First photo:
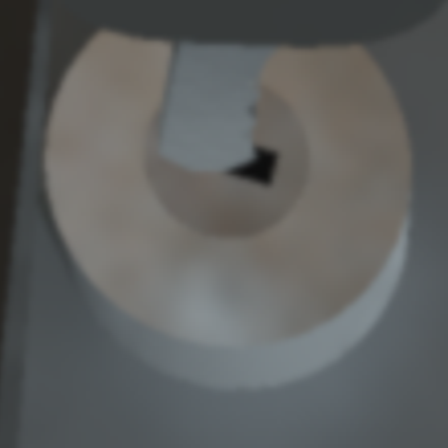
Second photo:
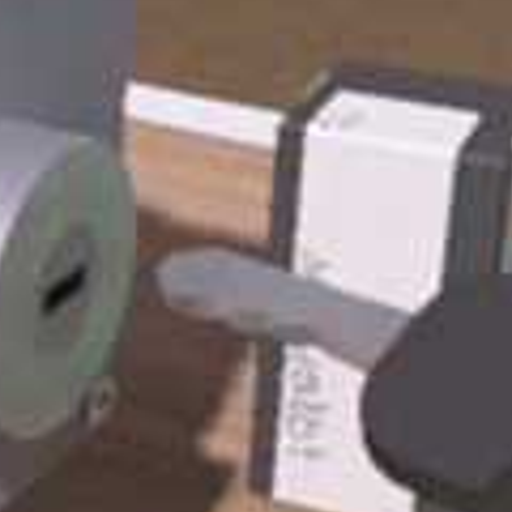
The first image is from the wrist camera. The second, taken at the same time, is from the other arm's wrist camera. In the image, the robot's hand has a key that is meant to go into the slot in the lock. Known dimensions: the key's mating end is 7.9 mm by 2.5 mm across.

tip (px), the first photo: [205, 155]
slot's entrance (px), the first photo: [226, 154]
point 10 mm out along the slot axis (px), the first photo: [222, 102]
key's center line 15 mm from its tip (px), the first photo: [223, 77]
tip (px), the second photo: [166, 271]
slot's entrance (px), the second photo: [64, 290]
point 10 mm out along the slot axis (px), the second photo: [153, 315]
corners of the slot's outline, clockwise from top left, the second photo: [43, 291], [85, 261], [84, 288], [42, 319]
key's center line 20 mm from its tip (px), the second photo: [350, 335]
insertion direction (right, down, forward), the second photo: [-0.85, -0.22, 0.48]
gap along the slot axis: 11 mm
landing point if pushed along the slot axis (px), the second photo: [66, 244]
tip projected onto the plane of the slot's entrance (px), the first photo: [210, 212]
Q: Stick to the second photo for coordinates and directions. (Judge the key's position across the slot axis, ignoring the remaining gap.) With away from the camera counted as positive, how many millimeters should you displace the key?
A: 2 mm
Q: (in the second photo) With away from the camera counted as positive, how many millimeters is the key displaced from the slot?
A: -2 mm
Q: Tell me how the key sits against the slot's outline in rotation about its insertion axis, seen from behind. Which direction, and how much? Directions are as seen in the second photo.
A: Counterclockwise, 18 degrees
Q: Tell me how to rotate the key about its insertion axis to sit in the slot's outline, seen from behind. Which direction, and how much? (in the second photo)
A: Clockwise, 18 degrees
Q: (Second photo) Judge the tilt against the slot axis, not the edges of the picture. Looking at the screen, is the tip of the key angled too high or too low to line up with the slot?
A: Too high
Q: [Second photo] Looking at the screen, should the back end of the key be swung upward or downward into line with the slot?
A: upward
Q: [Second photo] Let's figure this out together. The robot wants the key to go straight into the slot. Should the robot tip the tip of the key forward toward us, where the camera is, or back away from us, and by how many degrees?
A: Forward toward us, 7 degrees.
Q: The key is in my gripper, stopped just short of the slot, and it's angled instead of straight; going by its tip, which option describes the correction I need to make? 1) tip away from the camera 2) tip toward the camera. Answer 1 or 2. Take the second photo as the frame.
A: 2
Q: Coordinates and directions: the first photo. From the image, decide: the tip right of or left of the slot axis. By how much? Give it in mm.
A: 2 mm left
